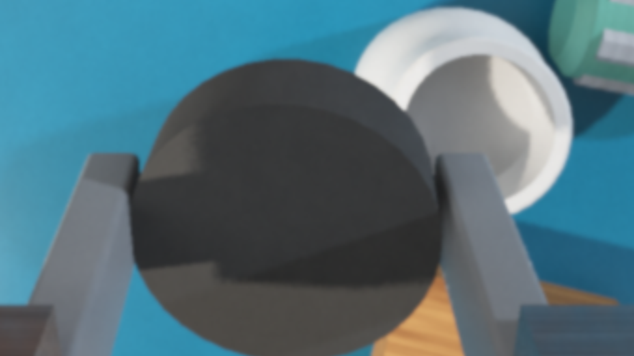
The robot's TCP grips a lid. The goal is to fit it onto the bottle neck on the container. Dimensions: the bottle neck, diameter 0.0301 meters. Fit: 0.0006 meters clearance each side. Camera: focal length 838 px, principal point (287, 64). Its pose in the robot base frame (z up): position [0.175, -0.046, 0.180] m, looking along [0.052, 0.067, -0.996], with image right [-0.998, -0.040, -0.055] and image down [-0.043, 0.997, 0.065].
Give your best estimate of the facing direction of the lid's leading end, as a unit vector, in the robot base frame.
[-0.01, -0.36, -0.93]

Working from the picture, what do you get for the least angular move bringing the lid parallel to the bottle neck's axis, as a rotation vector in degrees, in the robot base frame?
[21, 0, 0]

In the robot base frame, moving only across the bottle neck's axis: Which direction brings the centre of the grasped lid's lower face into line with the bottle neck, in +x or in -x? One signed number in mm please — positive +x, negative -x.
-28.8

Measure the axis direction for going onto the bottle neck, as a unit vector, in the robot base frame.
[0.00, 0.00, -1.00]

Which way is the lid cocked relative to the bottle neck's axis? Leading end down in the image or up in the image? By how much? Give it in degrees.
Up, 21°

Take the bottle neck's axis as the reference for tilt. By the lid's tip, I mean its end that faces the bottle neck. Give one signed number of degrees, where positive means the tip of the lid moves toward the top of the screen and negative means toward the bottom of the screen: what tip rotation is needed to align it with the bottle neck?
-21

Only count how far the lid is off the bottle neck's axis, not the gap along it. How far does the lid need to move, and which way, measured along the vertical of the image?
2.1 mm toward the top

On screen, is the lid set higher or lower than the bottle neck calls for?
lower
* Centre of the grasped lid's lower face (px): (290, 185)
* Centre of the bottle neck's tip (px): (478, 129)
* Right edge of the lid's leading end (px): (432, 189)
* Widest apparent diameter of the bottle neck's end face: 179 px
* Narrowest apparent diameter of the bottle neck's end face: 175 px
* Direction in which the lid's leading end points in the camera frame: [0.07, -0.42, 0.90]

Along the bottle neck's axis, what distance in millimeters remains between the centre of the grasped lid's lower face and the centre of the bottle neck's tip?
Unclear when looking along the axis: roughly 22 to 37 mm. A side view would settle it.
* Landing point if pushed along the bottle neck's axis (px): (301, 141)
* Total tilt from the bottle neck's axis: 21°
